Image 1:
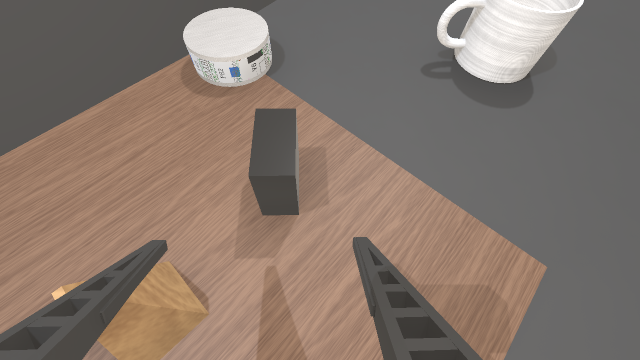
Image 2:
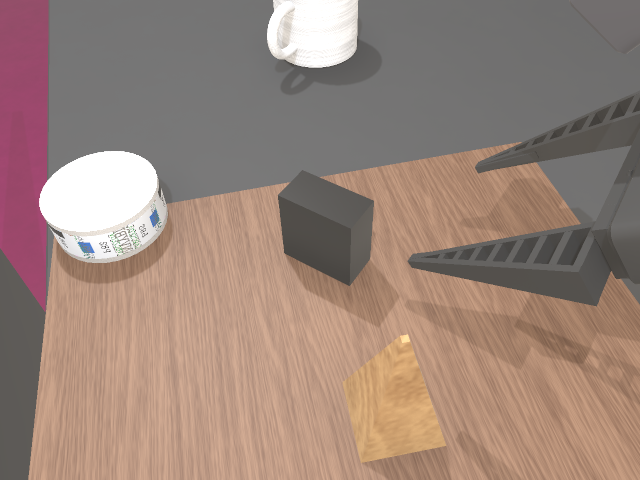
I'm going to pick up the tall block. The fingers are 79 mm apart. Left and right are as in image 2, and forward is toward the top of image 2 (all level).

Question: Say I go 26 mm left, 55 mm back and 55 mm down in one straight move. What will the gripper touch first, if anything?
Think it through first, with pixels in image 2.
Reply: Path of the gripper's tip: (447, 210) to (402, 347)
Height above the table: 91 mm to 37 mm
After 36 mm, a finger hits the wooden pyramid at (409, 339).
Answer: The wooden pyramid
